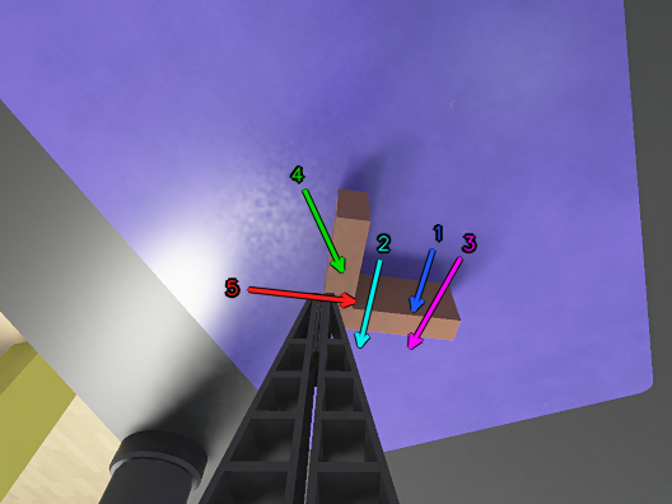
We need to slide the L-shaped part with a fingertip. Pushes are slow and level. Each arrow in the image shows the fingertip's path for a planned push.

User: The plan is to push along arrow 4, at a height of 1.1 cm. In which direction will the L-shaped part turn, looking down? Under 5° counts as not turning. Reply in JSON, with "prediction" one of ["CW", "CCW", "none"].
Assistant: {"prediction": "none"}
